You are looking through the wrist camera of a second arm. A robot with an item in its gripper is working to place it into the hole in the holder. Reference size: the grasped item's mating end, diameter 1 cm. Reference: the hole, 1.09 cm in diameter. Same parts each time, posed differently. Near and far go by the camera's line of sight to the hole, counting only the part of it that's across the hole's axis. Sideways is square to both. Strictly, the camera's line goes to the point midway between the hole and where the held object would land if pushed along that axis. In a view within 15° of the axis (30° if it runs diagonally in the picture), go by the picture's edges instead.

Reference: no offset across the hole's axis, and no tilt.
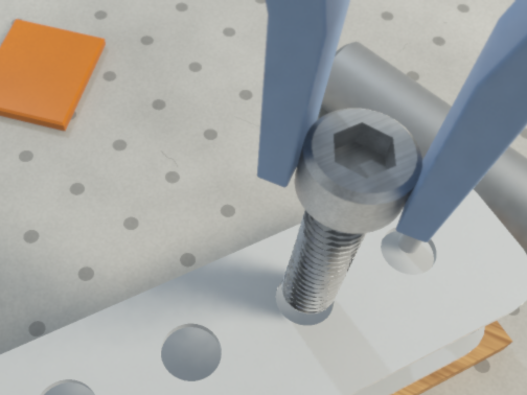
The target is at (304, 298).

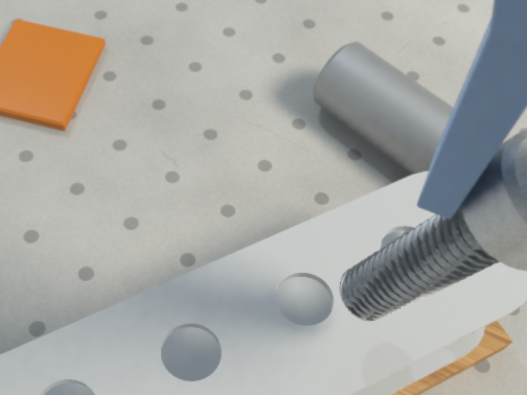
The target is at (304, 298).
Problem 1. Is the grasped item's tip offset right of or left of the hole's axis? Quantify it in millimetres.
Right, 8.9 mm
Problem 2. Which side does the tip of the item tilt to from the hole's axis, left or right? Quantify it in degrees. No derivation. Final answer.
Left, 19°
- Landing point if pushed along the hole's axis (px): (348, 321)
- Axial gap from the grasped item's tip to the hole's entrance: 11.7 mm
